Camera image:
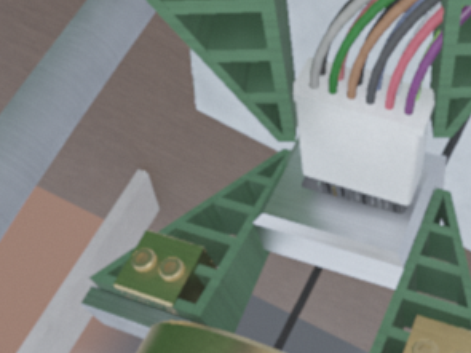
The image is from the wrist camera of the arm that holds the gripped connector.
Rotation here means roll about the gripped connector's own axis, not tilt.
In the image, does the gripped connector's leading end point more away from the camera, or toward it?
away
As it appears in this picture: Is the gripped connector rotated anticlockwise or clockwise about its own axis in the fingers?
clockwise
